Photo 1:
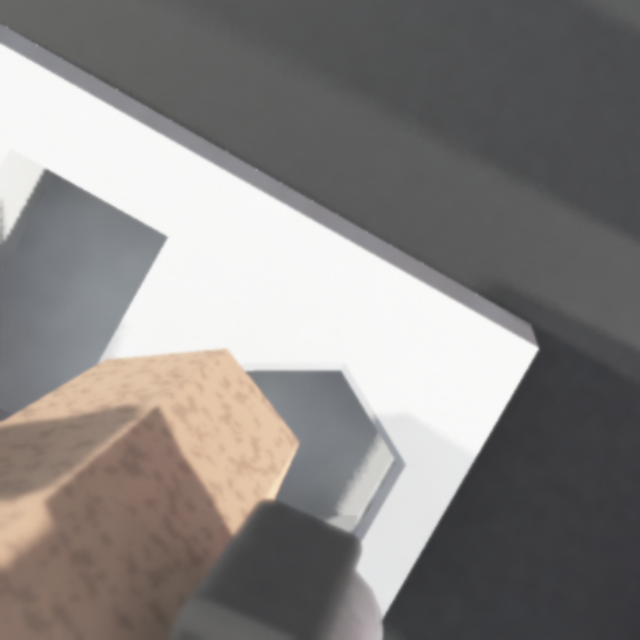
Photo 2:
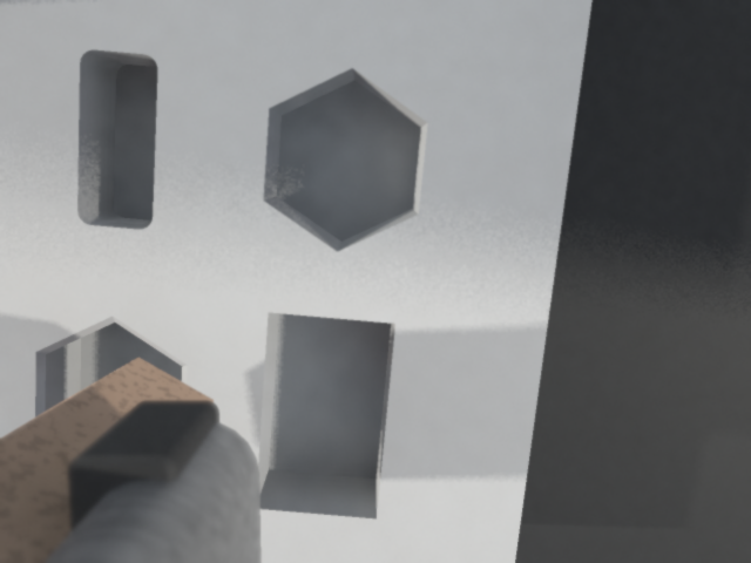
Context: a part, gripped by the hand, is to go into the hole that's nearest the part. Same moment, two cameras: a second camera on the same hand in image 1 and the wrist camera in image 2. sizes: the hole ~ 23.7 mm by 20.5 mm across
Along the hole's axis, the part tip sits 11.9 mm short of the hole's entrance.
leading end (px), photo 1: (180, 453)
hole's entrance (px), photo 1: (285, 465)
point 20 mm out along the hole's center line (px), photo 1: (236, 533)
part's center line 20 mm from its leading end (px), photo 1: (91, 546)
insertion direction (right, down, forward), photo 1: [-0.03, -0.06, 1.00]
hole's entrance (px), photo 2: (110, 400)
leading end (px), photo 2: (141, 440)
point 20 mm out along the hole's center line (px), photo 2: (47, 457)
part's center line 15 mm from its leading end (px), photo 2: (92, 487)
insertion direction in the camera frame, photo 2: [0.01, -0.17, 0.99]
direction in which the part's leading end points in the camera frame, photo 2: [0.03, -0.11, 0.99]
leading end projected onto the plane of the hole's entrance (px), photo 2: (168, 408)
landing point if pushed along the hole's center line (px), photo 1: (216, 422)

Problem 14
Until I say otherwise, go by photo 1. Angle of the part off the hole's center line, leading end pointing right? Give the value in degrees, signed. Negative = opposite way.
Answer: 0

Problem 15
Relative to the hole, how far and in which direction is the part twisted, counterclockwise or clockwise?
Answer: It's twisted 5° counterclockwise.

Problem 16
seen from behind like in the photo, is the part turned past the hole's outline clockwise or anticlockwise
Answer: anticlockwise

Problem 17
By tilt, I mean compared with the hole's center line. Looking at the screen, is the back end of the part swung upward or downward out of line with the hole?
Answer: downward

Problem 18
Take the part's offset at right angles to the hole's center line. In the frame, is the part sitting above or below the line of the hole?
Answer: Above

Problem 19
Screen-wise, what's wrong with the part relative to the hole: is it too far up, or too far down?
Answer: It's too far up on the screen.

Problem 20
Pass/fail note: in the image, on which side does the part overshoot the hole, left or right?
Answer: Left

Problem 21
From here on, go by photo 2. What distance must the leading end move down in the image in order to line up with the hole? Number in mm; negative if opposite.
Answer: -1.3

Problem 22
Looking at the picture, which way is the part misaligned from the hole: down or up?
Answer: Down

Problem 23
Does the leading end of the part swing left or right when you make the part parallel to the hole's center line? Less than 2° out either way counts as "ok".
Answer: ok

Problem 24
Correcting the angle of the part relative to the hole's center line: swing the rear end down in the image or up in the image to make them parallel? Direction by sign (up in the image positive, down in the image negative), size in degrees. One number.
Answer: -4

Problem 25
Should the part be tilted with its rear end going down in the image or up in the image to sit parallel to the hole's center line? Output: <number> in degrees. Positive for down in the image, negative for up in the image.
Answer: 4
